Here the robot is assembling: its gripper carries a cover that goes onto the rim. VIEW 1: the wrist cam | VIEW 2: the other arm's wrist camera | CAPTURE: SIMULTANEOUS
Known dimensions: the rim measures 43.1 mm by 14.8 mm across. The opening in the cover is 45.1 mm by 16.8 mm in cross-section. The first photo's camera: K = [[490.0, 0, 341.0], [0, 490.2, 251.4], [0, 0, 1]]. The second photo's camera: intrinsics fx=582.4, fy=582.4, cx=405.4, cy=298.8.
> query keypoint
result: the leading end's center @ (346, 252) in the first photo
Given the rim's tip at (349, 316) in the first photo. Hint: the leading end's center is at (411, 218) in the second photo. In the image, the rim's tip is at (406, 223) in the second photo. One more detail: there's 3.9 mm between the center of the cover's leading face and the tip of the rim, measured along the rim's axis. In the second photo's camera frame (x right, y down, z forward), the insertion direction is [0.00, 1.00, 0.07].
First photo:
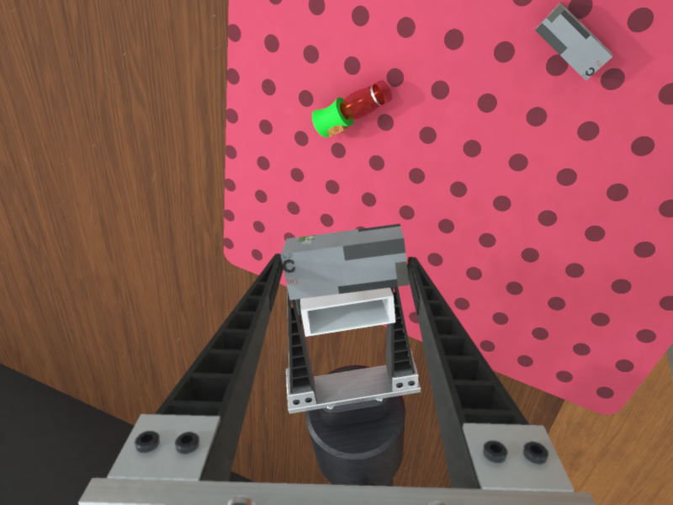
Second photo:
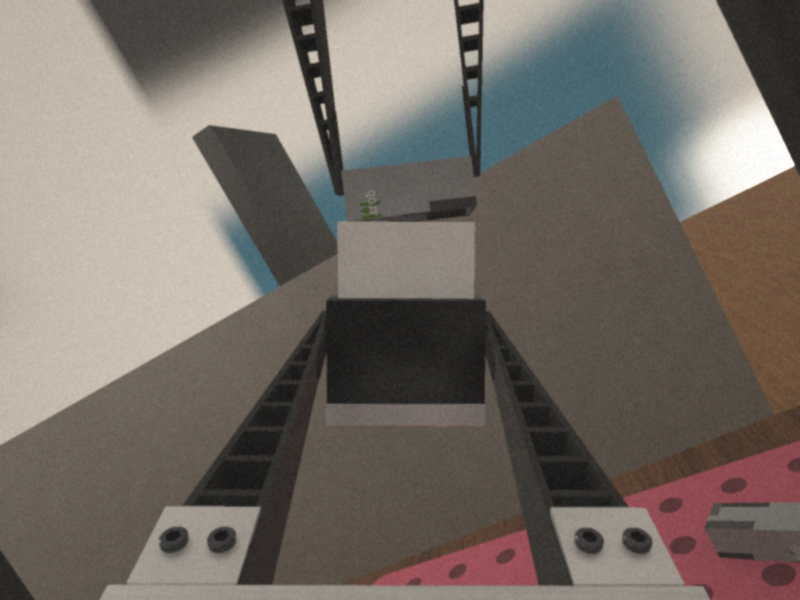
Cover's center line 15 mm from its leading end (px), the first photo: (345, 266)
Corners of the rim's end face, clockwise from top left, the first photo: (300, 310), (393, 295), (395, 322), (305, 336)
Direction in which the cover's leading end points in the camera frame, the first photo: [0.03, -0.35, 0.94]
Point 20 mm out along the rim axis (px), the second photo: (406, 161)
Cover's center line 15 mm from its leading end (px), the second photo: (406, 180)
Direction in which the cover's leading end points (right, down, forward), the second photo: [0.12, 0.99, -0.03]
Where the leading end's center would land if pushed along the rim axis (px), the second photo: (411, 228)
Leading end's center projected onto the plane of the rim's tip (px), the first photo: (345, 249)
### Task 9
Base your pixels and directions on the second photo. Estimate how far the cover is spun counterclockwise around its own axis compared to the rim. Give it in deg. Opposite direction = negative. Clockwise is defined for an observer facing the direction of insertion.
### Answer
1.8
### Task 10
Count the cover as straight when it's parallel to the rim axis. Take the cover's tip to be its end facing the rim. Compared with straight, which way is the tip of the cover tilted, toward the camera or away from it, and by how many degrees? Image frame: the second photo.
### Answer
Toward the camera, 5.4°
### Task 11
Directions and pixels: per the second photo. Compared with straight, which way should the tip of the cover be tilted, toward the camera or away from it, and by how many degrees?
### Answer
Away from the camera, 5.4°
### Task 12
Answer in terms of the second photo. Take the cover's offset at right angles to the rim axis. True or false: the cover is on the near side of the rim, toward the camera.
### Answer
False
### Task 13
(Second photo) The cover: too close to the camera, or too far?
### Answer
Too far
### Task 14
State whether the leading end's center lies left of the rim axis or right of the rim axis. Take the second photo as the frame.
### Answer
Right
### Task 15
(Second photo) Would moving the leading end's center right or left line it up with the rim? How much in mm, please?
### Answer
Left, 1.9 mm
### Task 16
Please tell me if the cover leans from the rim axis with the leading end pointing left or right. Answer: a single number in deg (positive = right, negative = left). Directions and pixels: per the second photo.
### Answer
7.0
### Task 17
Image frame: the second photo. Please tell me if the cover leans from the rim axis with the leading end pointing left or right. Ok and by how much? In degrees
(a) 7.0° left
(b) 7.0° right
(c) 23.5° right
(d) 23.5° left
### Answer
b
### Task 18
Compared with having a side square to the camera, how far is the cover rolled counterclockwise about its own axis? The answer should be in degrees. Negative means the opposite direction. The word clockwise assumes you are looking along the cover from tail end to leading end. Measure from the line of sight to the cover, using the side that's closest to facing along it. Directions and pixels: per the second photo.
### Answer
3.1
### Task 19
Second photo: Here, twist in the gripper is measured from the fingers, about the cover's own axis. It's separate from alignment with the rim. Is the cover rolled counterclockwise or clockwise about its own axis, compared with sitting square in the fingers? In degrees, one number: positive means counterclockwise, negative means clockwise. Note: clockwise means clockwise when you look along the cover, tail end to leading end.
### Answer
9.7
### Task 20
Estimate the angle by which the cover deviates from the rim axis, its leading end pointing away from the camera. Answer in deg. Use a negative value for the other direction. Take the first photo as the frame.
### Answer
6.1
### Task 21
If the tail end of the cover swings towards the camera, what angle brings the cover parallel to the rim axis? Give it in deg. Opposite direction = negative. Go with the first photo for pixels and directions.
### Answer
-6.1
